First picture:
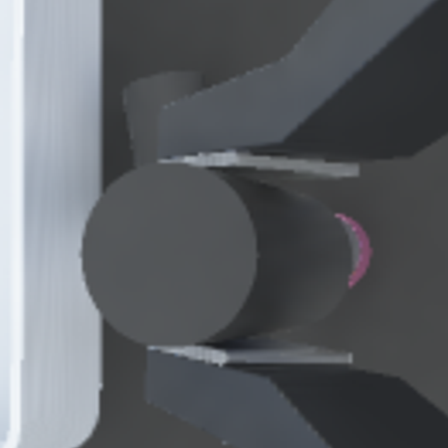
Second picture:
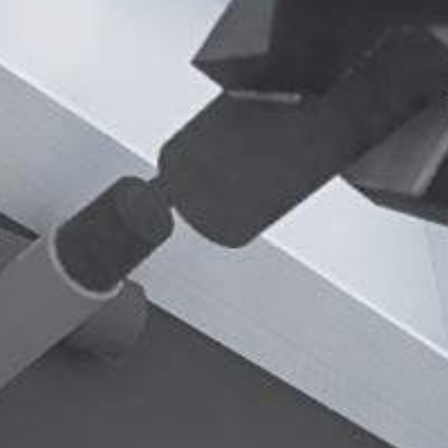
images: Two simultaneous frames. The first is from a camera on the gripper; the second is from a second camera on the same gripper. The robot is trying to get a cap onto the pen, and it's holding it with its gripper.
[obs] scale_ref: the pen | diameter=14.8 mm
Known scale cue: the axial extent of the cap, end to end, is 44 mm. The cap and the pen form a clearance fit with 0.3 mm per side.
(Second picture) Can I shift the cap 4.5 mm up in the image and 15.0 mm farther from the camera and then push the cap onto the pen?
Yes. It's already straight, so go ahead.
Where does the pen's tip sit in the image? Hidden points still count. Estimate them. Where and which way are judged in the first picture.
(204, 240)
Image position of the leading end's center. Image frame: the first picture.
(282, 260)
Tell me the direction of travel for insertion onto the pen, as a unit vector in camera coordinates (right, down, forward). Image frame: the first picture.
[0.45, 0.03, 0.89]
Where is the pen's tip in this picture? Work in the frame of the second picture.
(184, 173)
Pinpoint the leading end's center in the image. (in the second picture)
(207, 192)
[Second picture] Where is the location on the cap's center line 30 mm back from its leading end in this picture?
(354, 69)
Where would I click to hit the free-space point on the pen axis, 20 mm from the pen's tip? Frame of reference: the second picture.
(265, 103)
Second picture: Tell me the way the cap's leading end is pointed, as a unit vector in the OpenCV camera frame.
[-0.64, 0.60, 0.48]
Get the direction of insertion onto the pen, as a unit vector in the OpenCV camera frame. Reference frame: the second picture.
[-0.64, 0.60, 0.48]
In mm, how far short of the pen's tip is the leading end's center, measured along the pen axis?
10.7 mm
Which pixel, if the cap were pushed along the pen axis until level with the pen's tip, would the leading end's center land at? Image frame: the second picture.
(161, 229)
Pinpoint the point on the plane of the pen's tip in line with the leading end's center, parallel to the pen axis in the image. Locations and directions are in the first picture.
(302, 261)
